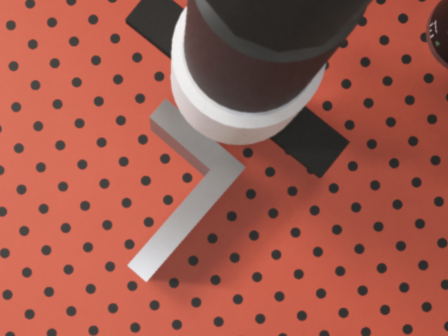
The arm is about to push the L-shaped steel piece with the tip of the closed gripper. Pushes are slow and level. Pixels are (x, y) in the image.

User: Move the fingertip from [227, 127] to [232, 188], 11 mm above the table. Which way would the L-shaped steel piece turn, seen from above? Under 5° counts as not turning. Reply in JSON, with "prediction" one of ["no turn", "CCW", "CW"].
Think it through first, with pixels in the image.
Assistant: In the image, it goes mostly down.
The center of mass is at [186, 190].
The push's line passes right of the center of mass.
Pushing down, right of the center of mass, turns it clockwise.
Answer: {"prediction": "CW"}
